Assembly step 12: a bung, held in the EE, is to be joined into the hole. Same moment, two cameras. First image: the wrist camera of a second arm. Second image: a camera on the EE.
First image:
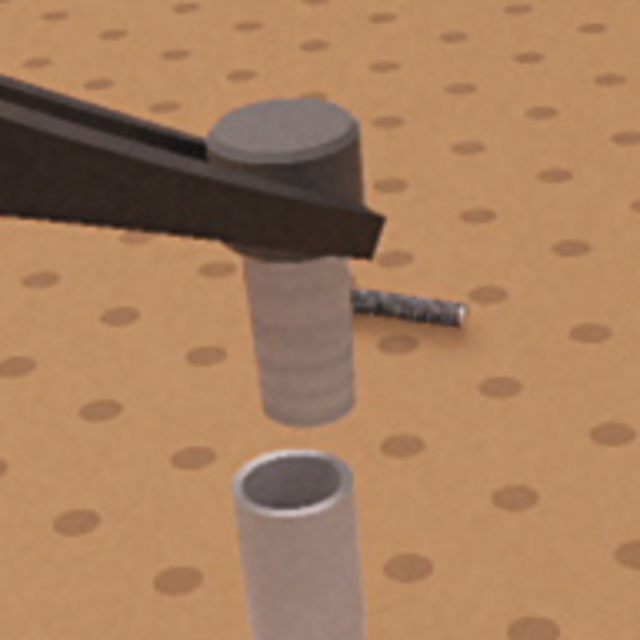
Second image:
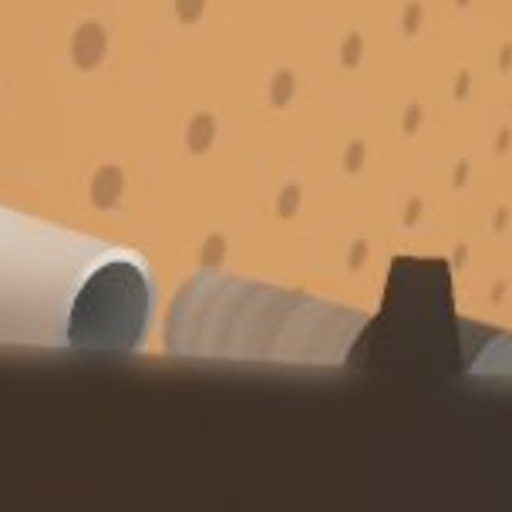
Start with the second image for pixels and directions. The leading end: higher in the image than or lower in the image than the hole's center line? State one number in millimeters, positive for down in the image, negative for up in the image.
-3.4

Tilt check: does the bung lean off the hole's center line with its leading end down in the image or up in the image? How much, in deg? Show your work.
Leading end at (198, 319)
10 mm back along its center line: (265, 343)
If it were straight, that would be at (265, 343)
The difference has a component of 0.0 px up in the image
At about 8.83 px/mm, that's 0.0 / 8.83 = 0.0 mm
Its back end leans asin(0.0 / 10) = 0° that way
Final answer: 0 deg

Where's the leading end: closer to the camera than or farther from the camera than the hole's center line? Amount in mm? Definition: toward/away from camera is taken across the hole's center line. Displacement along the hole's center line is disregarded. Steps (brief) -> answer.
The second image: leading end at (198, 319), hole at (109, 317)
The first image: leading end at (308, 403), hole at (291, 482)
Let g be the gap along the axis, d the offset away from the second image's camera, and s the offset downward in the second image
s ≈ -3.4 mm
In the second image it looks 9.9 mm out along the axis: 0.77 g + 0.64 d + 0.01 s = 9.9
In the first image it looks 3.4 mm across the axis (right is positive): 1.0 d - 0.02 s = 3.4
Solving: g = 10.1 mm, d = 3.3 mm
Final answer: 3.3 mm farther

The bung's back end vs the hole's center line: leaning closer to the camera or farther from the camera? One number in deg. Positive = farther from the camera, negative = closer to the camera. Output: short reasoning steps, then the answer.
Leading end at (198, 319)
10 mm back along its center line: (265, 343)
If it were straight, that would be at (265, 343)
The difference has a component of 0.0 px farther from the camera
At about 4.66 px/mm, that's 0.0 / 4.66 = 0.0 mm
Its back end leans asin(0.0 / 10) = 0° that way
Final answer: 0

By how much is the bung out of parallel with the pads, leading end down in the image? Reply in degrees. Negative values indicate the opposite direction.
0
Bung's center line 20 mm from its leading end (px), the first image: (295, 268)
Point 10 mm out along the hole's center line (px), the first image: (285, 419)
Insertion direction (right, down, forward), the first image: [0.06, 0.77, 0.63]
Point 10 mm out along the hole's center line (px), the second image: (171, 341)
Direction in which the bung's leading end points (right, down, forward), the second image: [-0.87, -0.26, 0.41]
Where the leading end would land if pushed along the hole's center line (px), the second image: (135, 296)
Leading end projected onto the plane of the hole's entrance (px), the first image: (314, 466)
